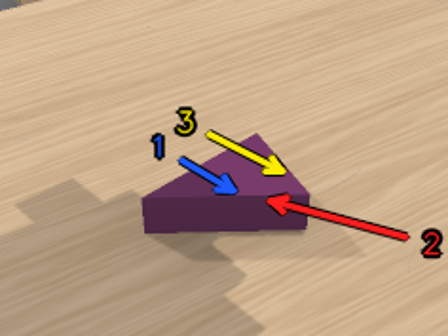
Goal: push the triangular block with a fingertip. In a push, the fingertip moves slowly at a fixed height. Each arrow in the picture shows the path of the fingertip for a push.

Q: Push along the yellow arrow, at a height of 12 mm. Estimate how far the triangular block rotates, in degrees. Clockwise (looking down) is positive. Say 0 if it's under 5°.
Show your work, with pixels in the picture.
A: The push goes from [209, 134] to [282, 171].
In the picture, it goes mostly right.
The center of mass is at [236, 191].
The push's line passes above the center of mass.
Pushing right, above the center of mass, turns it clockwise.
Answer: 54
